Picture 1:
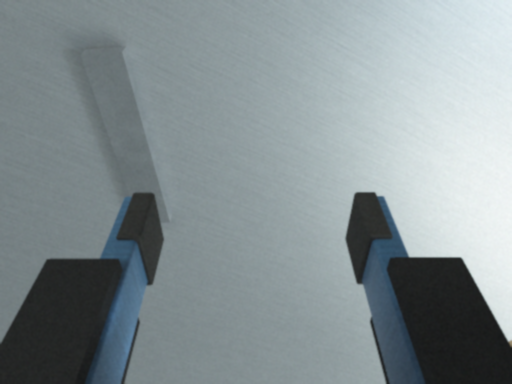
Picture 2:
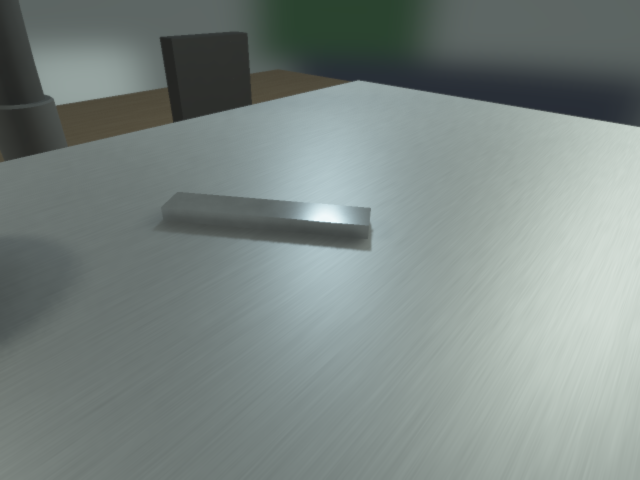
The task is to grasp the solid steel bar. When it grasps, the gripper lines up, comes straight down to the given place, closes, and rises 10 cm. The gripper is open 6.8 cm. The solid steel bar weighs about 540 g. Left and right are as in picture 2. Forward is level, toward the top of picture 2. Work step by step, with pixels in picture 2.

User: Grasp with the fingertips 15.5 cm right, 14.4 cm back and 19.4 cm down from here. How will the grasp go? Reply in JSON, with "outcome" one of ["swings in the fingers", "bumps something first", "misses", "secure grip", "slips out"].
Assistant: Open fingertips: [367, 248] and [376, 208]
Their height above the table: 0.6 cm
Way in: clear.
The fingers overlap it by 0.7 cm from their tips.
Width at the pads: 3.1 cm
Once gripped, the pads press on it head-on.
Weight: about 540 g
Center of mass: [267, 214], 8.5 cm horizontally from the middle of where it's gripped
That's more twist than the pads can resist.
Answer: {"outcome": "swings in the fingers"}
